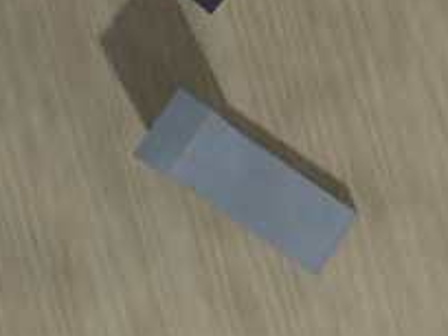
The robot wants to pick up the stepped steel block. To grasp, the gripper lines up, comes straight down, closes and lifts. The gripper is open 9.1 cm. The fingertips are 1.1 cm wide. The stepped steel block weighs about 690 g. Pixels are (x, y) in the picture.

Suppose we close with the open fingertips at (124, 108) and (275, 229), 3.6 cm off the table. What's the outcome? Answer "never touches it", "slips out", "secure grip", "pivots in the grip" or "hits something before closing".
secure grip
